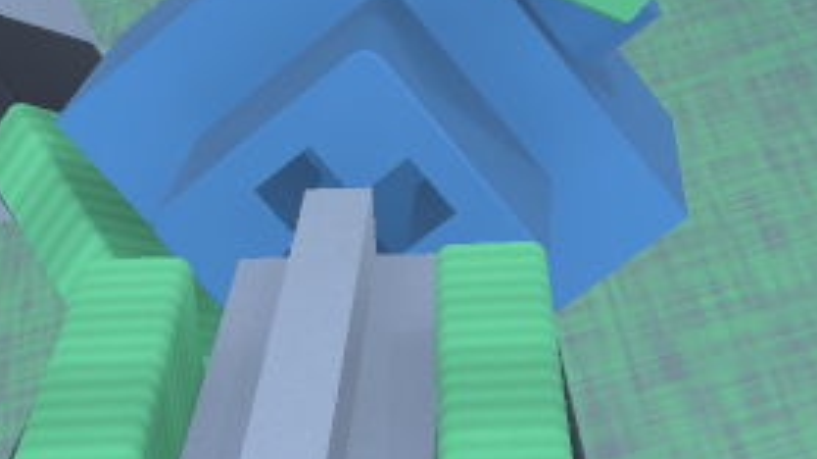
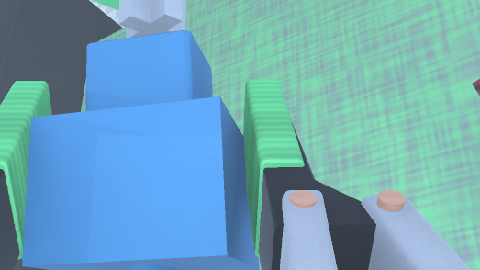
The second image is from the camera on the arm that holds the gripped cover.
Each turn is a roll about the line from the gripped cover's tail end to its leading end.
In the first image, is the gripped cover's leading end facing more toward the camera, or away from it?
Toward
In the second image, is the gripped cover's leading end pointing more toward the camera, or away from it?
Away
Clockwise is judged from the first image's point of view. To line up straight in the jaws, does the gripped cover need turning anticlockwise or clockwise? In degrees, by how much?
Anticlockwise, 13 degrees
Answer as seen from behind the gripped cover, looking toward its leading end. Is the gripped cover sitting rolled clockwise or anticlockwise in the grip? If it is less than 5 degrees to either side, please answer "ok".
Anticlockwise
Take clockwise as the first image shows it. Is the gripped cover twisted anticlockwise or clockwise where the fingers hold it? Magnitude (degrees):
Clockwise, 13 degrees
